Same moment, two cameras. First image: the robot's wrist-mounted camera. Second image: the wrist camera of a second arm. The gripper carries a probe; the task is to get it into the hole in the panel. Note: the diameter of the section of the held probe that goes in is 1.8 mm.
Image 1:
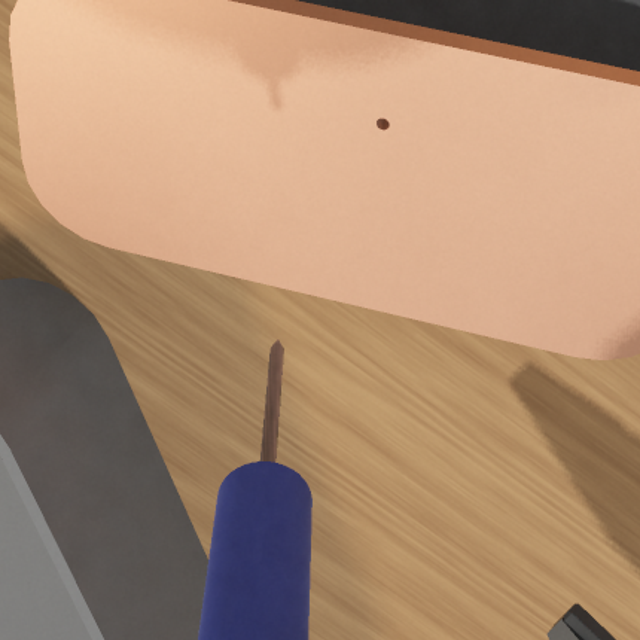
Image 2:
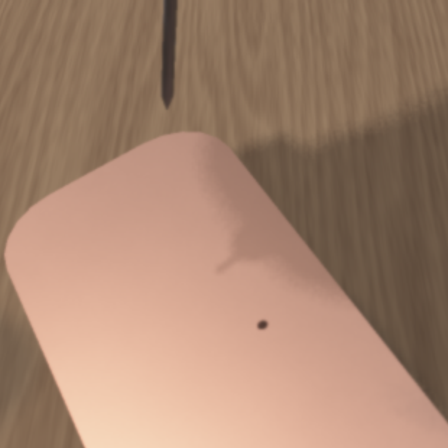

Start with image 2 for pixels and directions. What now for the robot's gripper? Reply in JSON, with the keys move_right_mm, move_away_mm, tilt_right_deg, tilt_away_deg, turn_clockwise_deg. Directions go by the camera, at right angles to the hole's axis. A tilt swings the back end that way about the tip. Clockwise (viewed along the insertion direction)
{"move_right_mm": 1.1, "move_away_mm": -1.6, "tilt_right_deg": -18, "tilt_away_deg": 11, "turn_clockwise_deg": 0}
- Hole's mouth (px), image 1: x=382, y=124
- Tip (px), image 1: x=277, y=340
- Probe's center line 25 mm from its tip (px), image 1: x=269, y=442
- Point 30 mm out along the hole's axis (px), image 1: x=334, y=237
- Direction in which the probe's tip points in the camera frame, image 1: [-0.01, -0.48, 0.88]
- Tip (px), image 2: x=166, y=109
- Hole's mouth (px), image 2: x=262, y=324
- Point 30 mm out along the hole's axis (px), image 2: x=218, y=216
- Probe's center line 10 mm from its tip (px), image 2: x=168, y=54
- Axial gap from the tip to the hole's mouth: 52.0 mm
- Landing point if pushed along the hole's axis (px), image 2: x=254, y=320
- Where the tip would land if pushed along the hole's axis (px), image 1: x=371, y=126
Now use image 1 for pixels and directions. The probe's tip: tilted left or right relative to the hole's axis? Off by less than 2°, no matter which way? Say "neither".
Left
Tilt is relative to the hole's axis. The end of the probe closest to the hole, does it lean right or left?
It leans left.
